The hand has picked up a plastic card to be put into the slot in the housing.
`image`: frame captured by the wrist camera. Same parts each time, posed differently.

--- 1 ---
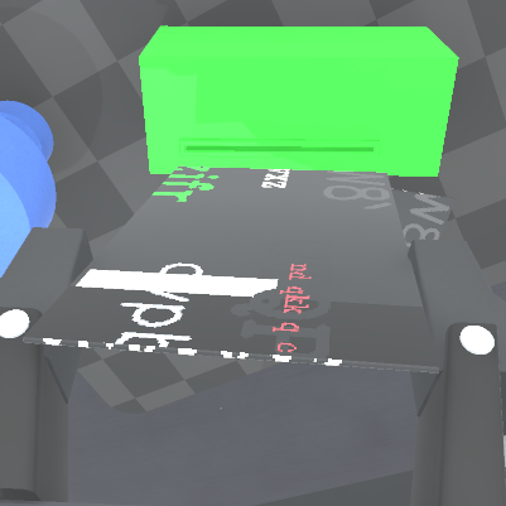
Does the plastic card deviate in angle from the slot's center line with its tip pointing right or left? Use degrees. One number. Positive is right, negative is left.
+6

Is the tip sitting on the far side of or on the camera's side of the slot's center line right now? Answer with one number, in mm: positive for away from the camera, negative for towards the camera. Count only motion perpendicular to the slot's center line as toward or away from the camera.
-2.7

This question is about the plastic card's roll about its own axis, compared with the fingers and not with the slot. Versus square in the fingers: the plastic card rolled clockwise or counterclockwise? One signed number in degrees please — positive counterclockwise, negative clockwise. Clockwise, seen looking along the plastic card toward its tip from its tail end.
+2

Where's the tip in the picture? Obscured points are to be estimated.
(280, 170)

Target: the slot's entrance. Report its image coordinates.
(279, 149)

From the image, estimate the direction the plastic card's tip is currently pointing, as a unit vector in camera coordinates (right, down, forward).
[0.14, -0.37, 0.92]

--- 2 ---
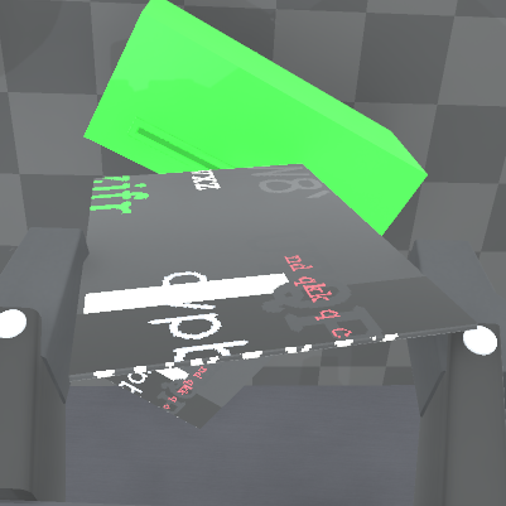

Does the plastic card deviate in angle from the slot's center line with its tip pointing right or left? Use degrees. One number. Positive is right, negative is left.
-8

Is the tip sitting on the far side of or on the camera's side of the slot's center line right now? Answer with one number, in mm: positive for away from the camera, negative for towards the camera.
-3.4

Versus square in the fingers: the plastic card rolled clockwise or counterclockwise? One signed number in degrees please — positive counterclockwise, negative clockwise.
+2

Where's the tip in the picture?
(201, 172)

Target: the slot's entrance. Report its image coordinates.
(231, 177)

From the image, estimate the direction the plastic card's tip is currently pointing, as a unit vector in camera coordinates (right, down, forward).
[-0.19, -0.37, 0.91]

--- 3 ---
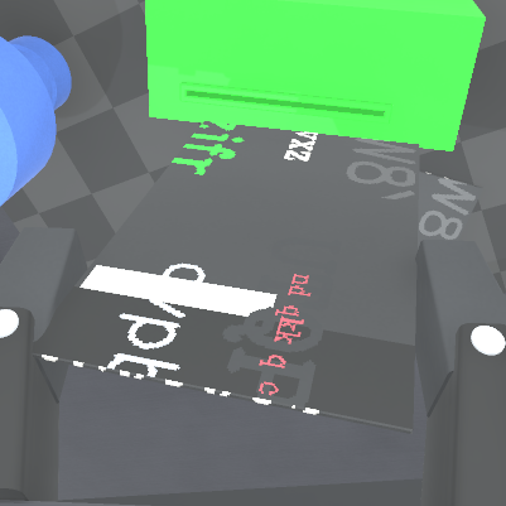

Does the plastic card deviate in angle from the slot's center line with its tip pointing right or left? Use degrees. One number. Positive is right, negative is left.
+3

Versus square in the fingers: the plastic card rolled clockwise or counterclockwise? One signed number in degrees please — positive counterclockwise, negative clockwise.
0

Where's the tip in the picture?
(308, 133)

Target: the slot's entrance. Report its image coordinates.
(282, 103)

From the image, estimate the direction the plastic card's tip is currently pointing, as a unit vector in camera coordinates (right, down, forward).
[0.25, -0.54, 0.81]

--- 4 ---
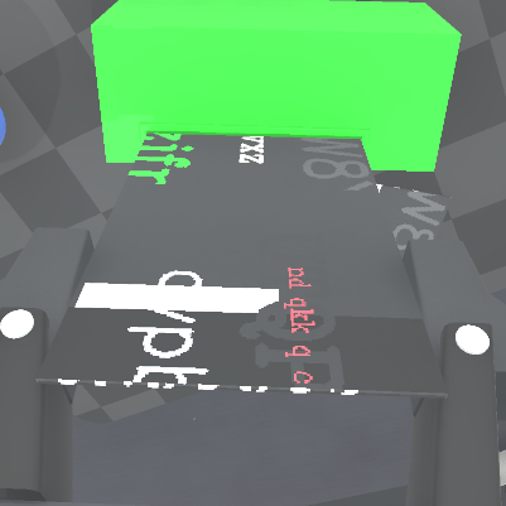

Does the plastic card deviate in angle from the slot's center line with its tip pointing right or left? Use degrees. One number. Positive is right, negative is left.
0

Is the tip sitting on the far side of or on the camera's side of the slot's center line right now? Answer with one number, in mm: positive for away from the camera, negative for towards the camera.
0.0

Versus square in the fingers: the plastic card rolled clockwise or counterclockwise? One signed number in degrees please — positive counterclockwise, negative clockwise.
0

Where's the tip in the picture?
(253, 137)

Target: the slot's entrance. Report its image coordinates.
(253, 137)

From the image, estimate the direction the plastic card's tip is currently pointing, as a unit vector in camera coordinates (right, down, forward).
[0.03, -0.52, 0.85]
